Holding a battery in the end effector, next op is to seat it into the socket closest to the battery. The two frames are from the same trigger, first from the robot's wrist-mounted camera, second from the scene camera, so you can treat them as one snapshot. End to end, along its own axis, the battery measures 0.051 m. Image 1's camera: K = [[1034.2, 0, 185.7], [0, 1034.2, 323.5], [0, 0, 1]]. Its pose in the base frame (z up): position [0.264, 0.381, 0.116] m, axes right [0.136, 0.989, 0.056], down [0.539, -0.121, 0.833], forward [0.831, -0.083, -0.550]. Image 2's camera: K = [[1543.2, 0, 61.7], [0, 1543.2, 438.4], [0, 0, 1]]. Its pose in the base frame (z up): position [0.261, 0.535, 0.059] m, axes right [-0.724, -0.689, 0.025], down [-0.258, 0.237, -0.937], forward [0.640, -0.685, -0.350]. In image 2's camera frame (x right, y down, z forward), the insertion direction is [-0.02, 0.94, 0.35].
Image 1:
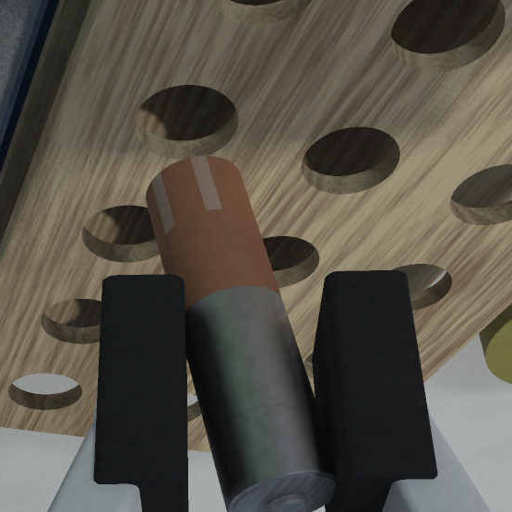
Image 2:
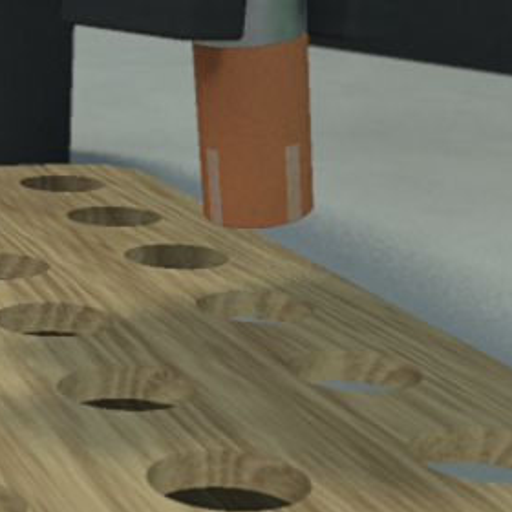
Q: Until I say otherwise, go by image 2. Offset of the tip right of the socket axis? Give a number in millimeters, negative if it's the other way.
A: -0.4

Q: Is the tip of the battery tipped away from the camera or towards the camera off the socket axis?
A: Away

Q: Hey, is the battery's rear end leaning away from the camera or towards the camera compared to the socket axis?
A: Towards

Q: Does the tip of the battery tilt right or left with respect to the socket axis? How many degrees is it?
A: Right, 7 deg

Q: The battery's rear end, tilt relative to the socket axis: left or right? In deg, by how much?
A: Left, 7 deg
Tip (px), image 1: (193, 188)
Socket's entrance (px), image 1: (186, 123)
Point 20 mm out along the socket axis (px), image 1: (194, 226)
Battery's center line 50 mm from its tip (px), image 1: (285, 501)
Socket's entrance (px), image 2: (254, 306)
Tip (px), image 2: (258, 212)
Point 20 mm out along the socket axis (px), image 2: (265, 156)
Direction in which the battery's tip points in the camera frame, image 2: [0.10, 0.89, 0.44]
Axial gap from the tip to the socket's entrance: 12.6 mm
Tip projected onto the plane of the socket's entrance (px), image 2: (251, 306)
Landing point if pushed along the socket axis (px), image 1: (188, 124)
